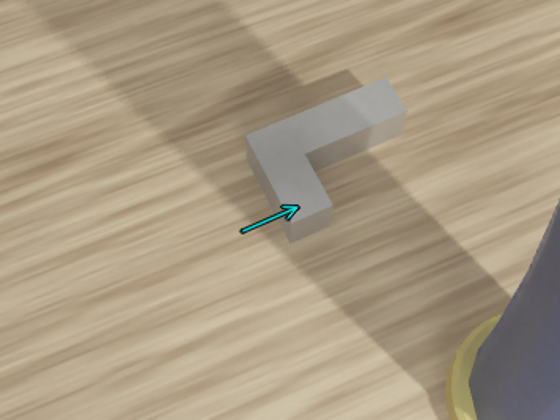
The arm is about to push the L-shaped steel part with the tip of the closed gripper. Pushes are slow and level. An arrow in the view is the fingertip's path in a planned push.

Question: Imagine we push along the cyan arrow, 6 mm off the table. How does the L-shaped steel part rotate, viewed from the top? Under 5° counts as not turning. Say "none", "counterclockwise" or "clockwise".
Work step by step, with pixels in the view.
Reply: The push goes from (242, 231) to (296, 207).
In the view, it goes mostly right.
The center of mass is at (317, 152). Projected to the push's height, it's at (316, 159).
The push's line passes below the center of mass.
Pushing right, below the center of mass, turns it counterclockwise.
Answer: counterclockwise
